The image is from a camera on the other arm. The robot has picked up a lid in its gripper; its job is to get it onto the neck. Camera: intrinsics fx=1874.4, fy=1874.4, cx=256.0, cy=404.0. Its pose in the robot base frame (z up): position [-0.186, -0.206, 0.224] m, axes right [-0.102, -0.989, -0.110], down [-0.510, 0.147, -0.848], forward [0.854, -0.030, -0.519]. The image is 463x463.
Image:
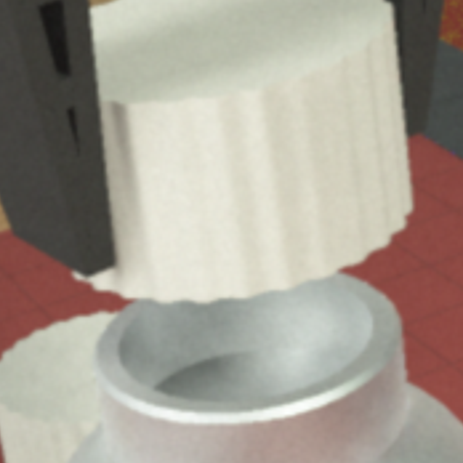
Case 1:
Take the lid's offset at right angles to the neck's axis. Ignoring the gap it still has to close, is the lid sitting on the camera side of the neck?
No
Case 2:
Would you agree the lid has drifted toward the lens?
No
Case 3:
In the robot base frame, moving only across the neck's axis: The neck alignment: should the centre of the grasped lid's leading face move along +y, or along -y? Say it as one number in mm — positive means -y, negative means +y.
-1
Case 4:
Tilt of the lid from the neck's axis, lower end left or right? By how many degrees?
right, 1°
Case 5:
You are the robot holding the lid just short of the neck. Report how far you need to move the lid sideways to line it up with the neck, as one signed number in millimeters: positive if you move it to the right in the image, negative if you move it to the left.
-1 mm
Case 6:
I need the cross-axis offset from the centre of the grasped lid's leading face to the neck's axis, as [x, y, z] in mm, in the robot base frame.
[-2.0, 0.7, 0.0]
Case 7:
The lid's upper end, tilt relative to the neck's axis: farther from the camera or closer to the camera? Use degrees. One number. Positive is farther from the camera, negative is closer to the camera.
2
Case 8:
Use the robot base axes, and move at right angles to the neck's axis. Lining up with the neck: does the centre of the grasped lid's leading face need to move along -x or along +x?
-x
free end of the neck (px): (245, 334)
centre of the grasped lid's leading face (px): (235, 220)
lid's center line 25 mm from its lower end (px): (207, 40)
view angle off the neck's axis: 61°
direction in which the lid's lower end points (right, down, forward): [0.14, 0.86, 0.49]
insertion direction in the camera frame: [0.11, 0.85, 0.52]
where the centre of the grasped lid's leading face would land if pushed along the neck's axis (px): (248, 326)
